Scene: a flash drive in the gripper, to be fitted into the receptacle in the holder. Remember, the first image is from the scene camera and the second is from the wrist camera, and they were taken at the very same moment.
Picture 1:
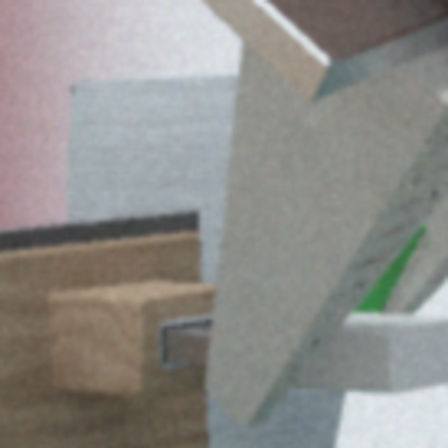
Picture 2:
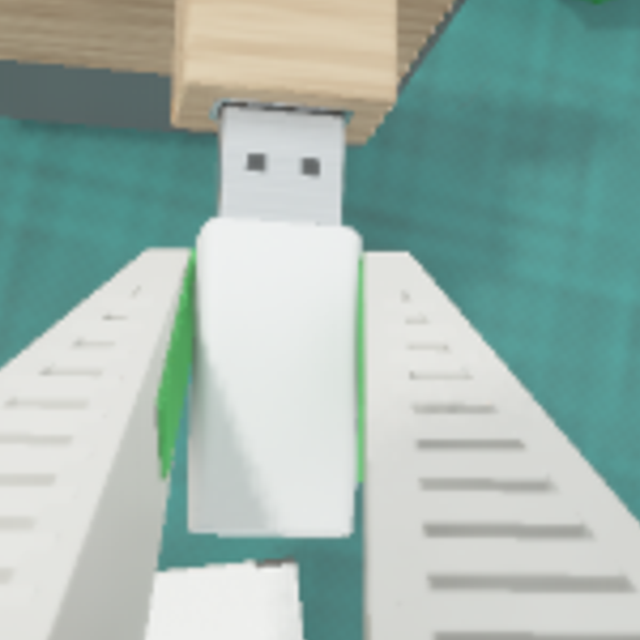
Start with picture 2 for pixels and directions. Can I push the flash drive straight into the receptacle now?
Yes. It's lined up and straight, so slide it straight in.
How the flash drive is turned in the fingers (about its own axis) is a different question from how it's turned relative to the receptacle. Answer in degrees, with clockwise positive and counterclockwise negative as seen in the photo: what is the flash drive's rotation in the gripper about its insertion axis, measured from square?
+12.6°
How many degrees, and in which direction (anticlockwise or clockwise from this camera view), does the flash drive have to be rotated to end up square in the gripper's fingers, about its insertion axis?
12.6°, anticlockwise
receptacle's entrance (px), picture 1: (194, 340)
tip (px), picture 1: (195, 341)
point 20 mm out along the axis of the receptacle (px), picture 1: (303, 347)
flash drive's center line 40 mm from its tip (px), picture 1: (420, 355)
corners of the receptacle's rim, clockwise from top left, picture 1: (161, 326), (225, 317), (226, 354), (163, 364)
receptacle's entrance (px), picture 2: (281, 115)
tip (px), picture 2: (280, 117)
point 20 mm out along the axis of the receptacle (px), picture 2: (276, 311)
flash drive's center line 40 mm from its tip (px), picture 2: (269, 522)
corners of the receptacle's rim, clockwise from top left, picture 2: (221, 100), (348, 111), (337, 128), (215, 118)
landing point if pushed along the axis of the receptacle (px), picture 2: (280, 115)
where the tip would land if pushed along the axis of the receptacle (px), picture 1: (194, 341)
